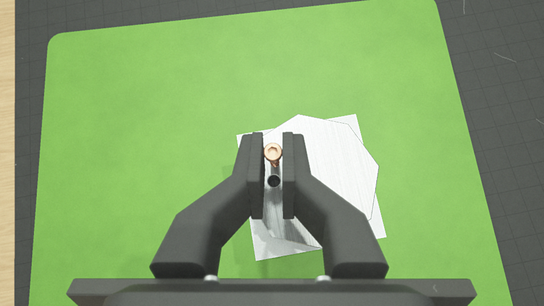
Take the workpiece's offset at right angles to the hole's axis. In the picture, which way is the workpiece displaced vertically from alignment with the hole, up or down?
Up
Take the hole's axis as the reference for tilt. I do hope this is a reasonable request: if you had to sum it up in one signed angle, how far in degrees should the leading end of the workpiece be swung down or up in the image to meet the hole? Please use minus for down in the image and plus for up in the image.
-3°
